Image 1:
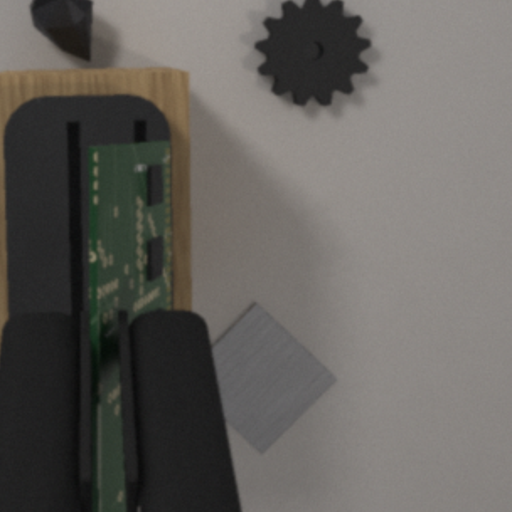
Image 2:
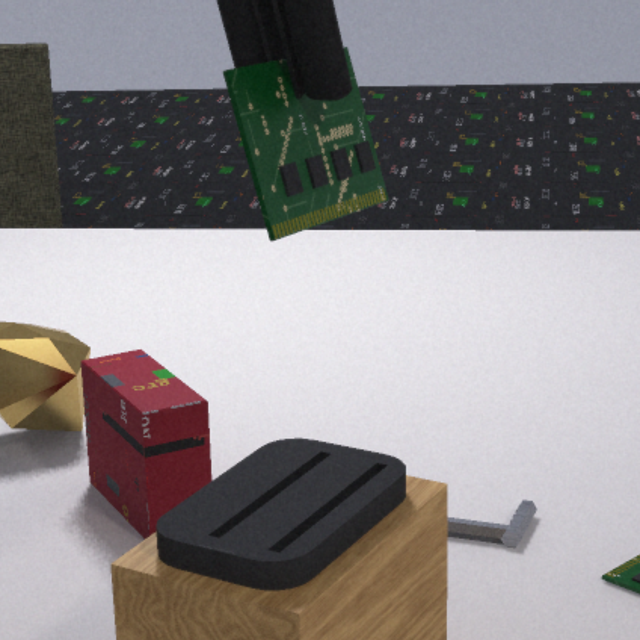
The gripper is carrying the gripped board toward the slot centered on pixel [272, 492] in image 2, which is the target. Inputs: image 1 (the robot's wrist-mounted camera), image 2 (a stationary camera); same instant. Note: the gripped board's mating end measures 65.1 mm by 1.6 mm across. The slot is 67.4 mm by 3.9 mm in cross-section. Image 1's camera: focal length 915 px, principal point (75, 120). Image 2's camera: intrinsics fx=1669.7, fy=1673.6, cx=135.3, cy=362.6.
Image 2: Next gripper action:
Swing the gripped board's rear end 14 degrees right and 14 degrees toward the camera, pivoting on its leading end. Move the gripped board 19.5 mm left and 7.3 mm away from the camera. Then slide it straight in.

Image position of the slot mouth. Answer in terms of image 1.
(75, 233)

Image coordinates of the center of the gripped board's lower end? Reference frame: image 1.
(167, 299)

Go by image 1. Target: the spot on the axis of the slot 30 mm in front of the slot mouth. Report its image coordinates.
(73, 255)

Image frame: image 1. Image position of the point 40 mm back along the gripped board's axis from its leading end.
(107, 344)

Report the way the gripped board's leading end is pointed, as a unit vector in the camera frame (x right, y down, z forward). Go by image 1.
[0.34, 0.00, 0.94]

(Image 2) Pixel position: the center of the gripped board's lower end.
(332, 220)

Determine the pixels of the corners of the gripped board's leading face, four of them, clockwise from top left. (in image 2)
(272, 241), (382, 202), (387, 201), (277, 239)

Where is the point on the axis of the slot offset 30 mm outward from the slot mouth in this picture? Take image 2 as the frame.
(269, 400)

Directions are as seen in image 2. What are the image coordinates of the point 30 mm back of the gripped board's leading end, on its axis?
(304, 115)

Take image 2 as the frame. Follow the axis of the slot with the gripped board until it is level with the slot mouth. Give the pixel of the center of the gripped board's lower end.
(338, 501)

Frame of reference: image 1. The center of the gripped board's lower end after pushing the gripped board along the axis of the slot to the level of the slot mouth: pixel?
(144, 220)

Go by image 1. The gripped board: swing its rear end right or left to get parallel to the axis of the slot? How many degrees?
Right, 19 degrees

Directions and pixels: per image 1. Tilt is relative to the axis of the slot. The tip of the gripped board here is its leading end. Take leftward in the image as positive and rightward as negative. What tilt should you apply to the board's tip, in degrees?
19°

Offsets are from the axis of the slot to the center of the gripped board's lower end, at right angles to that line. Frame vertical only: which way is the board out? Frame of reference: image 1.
Toward the top

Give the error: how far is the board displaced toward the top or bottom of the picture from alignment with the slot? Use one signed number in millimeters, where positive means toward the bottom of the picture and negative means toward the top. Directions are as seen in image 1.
-3.8 mm
